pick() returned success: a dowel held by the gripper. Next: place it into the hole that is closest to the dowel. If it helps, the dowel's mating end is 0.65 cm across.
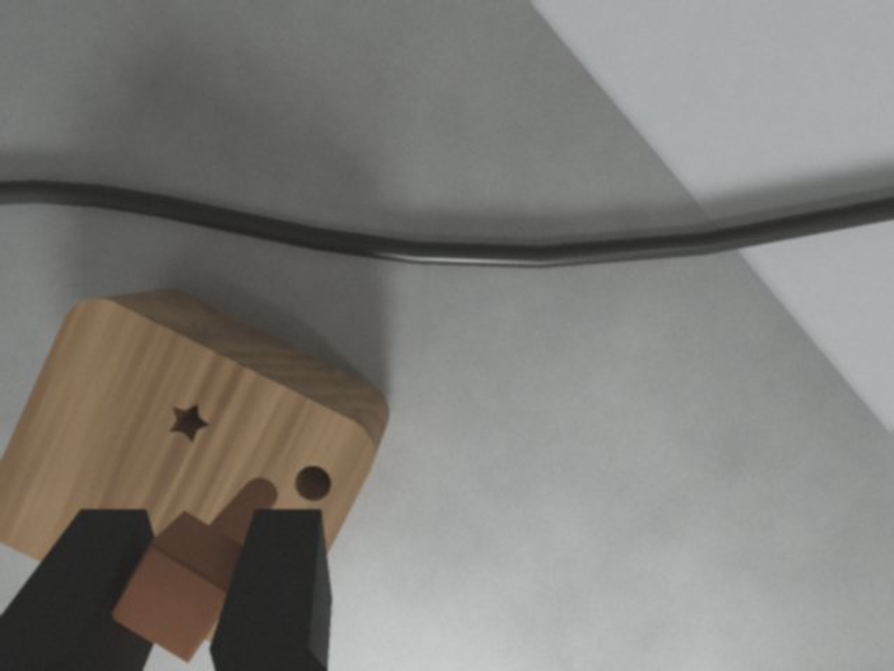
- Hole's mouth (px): (312, 483)
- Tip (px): (260, 494)
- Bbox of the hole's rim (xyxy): [294, 465, 330, 500]
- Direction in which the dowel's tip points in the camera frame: [0.05, -0.15, 0.99]
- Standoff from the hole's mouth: 27 mm
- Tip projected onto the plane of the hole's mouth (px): (292, 452)
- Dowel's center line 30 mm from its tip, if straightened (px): (203, 567)
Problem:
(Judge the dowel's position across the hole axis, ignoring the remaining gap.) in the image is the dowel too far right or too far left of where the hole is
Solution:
too far left
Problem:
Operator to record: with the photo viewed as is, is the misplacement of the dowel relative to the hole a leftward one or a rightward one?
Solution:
Leftward
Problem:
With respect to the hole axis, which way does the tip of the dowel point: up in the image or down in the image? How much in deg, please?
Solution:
Up, 2°
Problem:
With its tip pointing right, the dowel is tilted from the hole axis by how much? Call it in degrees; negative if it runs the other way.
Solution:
+2
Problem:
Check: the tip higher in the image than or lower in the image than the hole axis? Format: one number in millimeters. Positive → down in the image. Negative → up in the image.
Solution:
-7
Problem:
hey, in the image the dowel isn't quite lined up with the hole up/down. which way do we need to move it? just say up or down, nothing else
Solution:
down
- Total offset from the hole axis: 8 mm
